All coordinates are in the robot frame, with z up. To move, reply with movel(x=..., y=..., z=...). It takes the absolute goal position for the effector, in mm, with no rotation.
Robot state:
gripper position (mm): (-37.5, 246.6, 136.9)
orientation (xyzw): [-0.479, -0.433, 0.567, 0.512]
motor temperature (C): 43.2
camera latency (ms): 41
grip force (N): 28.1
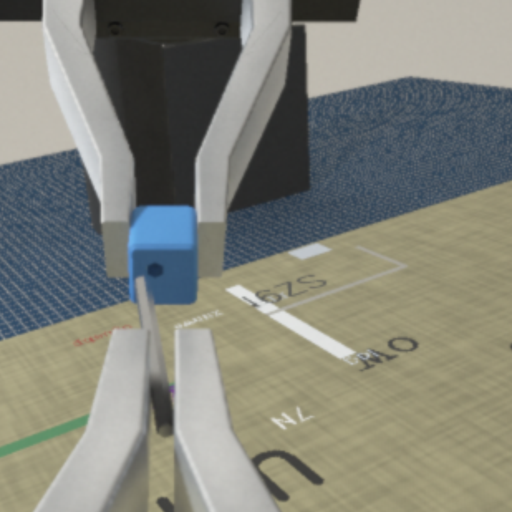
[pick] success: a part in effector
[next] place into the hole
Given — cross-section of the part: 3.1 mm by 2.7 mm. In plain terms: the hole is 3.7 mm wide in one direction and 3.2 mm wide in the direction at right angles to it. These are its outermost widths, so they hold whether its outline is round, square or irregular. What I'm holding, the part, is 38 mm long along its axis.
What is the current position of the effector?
(-37.5, 246.6, 136.9)
